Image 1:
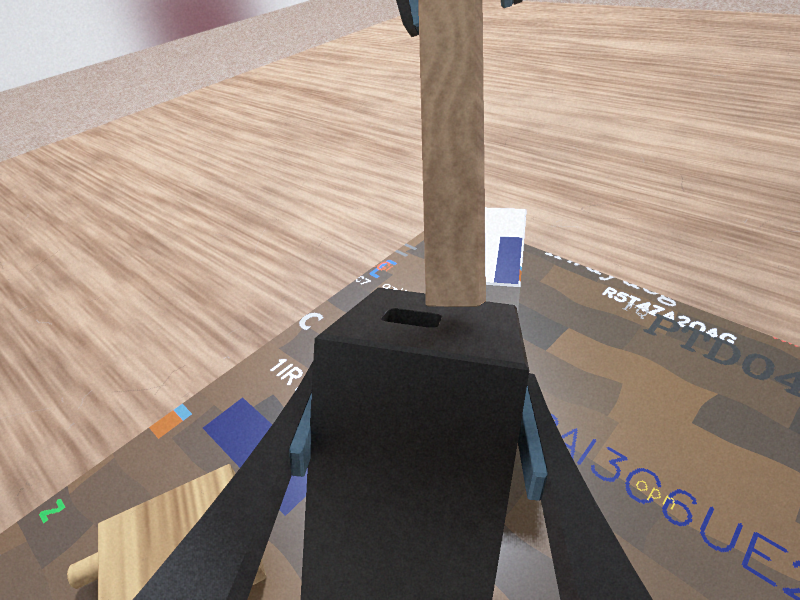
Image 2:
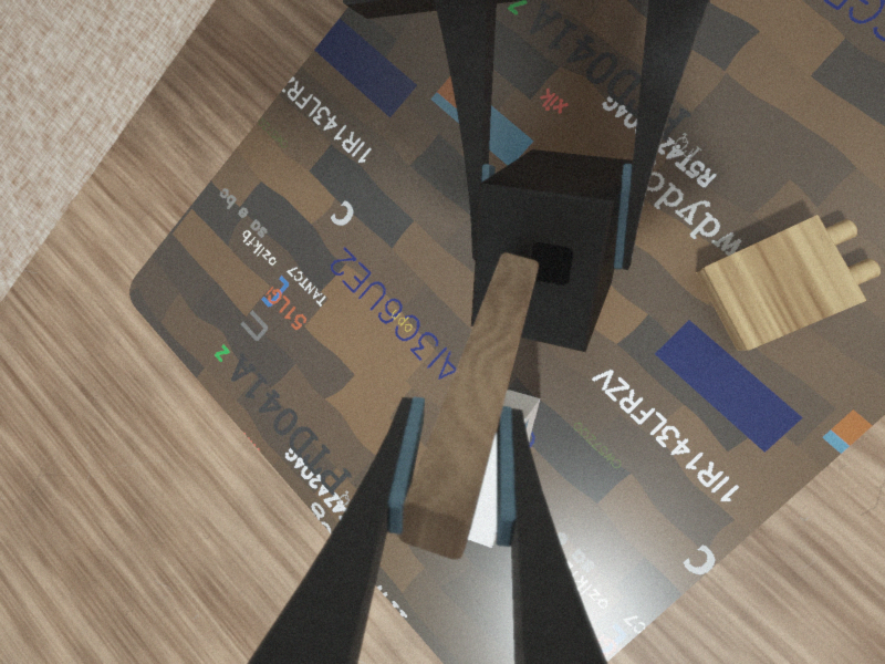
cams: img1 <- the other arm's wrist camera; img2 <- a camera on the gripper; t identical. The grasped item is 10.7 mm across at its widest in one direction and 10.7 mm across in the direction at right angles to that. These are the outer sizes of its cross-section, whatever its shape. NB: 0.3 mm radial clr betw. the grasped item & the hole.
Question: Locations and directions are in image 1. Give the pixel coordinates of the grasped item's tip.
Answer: (456, 303)
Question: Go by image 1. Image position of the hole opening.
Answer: (412, 317)
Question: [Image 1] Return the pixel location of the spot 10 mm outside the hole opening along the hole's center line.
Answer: (416, 268)
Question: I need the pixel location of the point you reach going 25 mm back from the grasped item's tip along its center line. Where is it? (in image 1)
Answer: (454, 177)
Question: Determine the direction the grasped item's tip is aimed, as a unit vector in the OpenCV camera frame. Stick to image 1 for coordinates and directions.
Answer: [0.03, 0.99, 0.10]
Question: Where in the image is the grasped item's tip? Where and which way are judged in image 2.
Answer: (516, 273)
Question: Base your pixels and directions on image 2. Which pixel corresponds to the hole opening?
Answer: (550, 264)
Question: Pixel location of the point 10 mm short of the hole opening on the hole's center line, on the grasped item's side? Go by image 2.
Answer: (541, 277)
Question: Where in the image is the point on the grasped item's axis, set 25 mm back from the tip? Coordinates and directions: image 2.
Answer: (500, 322)
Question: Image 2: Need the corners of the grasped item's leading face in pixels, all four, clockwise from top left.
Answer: (501, 251), (540, 261), (530, 294), (493, 284)
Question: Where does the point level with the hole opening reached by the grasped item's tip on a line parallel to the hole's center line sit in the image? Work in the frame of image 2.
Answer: (519, 269)
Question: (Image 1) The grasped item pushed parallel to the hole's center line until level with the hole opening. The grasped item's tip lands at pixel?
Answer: (454, 319)
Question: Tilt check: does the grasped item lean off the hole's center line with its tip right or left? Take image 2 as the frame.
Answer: left
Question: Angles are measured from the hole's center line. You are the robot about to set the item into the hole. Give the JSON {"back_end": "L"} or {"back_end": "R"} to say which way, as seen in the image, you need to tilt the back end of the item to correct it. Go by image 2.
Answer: {"back_end": "L"}
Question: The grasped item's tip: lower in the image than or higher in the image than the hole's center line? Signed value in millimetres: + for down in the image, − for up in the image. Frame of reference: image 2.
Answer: 3
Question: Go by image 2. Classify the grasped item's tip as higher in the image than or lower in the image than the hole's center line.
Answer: lower
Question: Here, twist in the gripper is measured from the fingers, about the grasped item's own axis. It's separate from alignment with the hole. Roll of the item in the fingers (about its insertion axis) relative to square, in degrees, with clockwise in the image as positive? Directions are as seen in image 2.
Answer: 6°
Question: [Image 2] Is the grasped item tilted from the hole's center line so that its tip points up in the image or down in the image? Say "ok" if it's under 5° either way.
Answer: up
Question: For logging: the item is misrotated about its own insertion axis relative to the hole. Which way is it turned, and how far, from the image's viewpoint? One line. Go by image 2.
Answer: clockwise 9 degrees
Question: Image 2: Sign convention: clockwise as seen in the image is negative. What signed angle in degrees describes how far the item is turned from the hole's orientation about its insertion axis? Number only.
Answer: -9
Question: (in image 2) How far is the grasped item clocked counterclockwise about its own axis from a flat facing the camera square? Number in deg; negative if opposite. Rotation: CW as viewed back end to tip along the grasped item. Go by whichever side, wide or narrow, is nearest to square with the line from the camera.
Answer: 2
